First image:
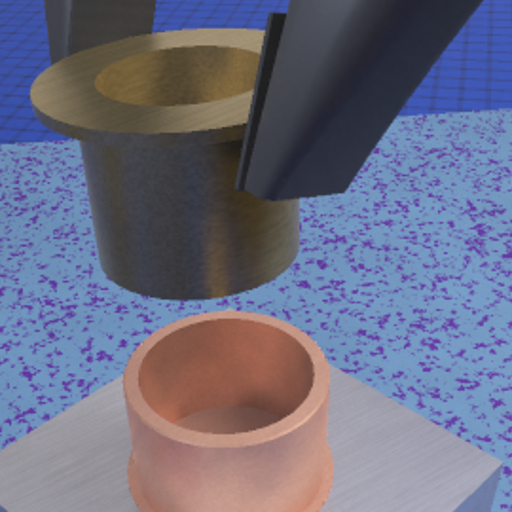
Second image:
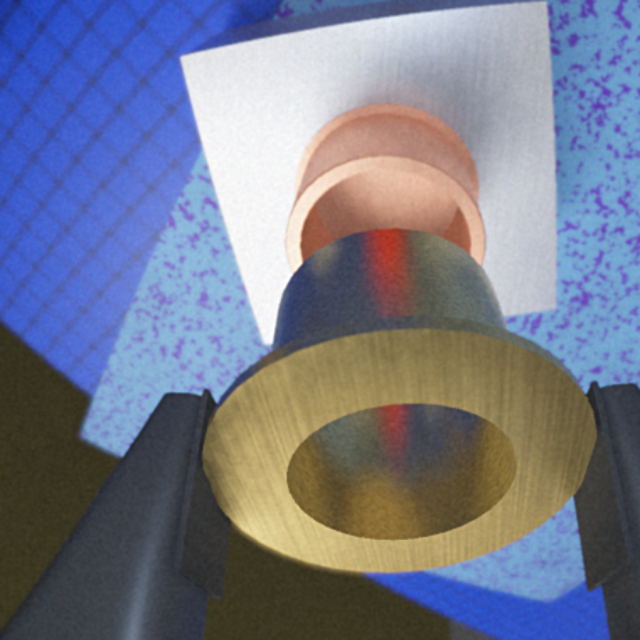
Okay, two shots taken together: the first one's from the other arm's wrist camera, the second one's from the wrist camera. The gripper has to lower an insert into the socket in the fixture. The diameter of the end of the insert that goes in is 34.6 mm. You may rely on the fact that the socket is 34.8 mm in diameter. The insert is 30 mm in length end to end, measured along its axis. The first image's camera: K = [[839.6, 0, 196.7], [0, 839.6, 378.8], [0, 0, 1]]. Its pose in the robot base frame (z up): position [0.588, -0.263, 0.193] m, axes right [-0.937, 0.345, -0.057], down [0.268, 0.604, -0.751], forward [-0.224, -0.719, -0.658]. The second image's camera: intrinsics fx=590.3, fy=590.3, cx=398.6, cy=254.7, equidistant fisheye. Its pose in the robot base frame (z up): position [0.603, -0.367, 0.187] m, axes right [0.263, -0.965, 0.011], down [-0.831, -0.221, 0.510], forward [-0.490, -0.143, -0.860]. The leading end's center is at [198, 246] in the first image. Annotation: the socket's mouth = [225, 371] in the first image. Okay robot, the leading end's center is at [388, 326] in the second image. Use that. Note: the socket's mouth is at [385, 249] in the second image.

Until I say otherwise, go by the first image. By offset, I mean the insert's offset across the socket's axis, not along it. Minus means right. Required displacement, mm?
-3.7 mm
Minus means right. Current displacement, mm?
3.7 mm
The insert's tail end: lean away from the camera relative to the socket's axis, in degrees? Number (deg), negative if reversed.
3
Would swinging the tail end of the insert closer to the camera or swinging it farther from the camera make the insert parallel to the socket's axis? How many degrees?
3 degrees closer
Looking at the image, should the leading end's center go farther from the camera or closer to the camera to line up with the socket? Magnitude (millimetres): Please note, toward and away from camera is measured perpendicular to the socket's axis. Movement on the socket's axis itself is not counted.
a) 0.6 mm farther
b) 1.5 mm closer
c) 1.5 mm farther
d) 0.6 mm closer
c
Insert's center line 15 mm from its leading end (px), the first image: [191, 164]
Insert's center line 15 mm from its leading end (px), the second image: [394, 395]
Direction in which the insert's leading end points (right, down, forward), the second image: [-0.07, -0.53, 0.85]
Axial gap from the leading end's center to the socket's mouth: 30.2 mm
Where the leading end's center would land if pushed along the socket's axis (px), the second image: [389, 232]
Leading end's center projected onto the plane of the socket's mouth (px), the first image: [207, 378]
